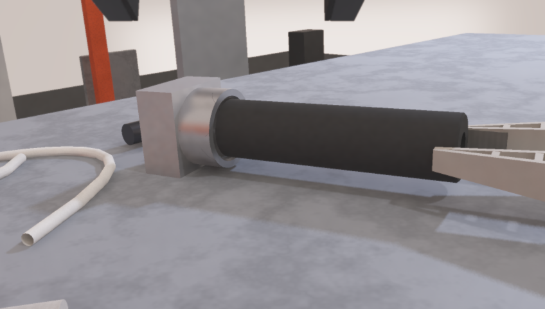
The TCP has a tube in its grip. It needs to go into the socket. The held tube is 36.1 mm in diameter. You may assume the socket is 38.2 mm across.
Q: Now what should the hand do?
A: It's lined up and straight, so guide it straight in.
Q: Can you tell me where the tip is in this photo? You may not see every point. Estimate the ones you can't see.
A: (231, 127)
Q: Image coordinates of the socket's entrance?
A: (231, 128)
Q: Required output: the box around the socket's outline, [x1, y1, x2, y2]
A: [214, 97, 246, 158]
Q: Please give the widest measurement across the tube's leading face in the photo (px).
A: 58 px
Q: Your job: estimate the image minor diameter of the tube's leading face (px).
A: 30 px
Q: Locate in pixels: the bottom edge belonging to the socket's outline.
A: (228, 158)
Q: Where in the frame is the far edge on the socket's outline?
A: (246, 129)
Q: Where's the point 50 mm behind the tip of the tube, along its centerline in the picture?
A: (304, 134)
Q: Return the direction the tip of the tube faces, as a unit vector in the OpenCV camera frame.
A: [-0.88, -0.10, 0.46]
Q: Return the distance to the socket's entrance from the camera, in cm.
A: 34.2 cm
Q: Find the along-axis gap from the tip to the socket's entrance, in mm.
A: 0 mm
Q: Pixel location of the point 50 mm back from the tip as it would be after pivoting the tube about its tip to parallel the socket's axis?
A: (304, 134)
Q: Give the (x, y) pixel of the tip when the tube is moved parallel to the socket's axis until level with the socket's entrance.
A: (231, 127)
